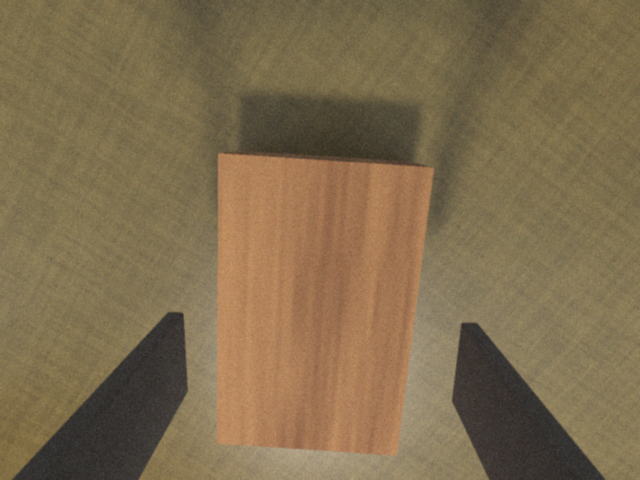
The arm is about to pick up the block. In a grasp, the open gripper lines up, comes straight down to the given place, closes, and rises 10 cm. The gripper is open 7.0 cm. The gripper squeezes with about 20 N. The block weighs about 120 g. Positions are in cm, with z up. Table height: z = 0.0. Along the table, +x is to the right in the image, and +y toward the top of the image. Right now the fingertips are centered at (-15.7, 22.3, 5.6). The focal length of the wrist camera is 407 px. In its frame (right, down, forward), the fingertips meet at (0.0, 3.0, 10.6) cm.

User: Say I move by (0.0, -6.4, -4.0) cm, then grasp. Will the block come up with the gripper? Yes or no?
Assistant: No

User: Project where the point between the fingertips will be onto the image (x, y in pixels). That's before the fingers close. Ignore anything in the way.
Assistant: (321, 449)
